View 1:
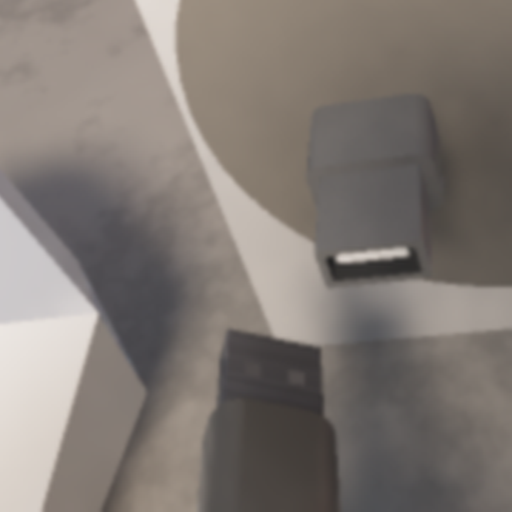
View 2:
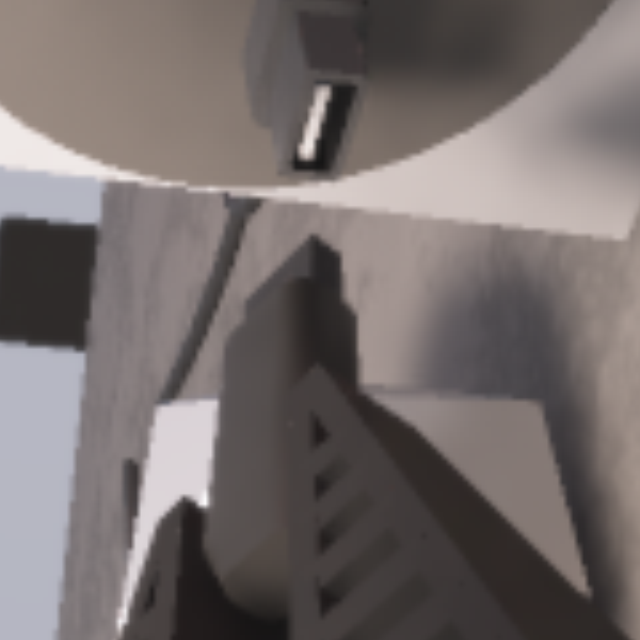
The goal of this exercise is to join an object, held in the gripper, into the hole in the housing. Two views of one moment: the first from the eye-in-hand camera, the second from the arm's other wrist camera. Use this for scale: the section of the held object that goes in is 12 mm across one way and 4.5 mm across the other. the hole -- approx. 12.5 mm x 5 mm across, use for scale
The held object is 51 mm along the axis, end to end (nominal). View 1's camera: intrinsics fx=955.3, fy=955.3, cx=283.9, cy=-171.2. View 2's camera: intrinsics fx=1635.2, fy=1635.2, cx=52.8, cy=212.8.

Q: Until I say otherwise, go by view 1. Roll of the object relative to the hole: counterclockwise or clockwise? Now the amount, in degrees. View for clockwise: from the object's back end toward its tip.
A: 29 deg clockwise
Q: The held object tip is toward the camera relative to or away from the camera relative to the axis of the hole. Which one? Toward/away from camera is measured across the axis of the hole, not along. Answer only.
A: away
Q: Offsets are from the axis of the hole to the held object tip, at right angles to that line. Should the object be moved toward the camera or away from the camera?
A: toward the camera
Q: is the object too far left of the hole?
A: yes
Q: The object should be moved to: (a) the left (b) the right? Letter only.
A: b
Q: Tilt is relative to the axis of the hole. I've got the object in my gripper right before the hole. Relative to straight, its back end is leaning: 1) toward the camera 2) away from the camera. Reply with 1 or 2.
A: 1
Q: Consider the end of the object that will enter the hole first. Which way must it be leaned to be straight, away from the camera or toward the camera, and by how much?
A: Toward the camera, 11°
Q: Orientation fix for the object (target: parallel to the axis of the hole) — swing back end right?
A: no
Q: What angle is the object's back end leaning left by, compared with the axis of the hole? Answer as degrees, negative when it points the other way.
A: -5
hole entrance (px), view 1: (373, 264)
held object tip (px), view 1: (270, 350)
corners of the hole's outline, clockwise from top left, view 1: (323, 257), (415, 247), (423, 272), (332, 282)
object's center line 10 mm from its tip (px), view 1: (269, 419)
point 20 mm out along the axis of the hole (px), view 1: (371, 413)
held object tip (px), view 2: (292, 278)
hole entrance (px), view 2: (323, 127)
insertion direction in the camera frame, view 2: [0.01, -0.61, 0.80]
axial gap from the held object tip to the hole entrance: 12.5 mm
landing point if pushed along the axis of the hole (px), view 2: (280, 211)
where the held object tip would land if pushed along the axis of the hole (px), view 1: (280, 263)
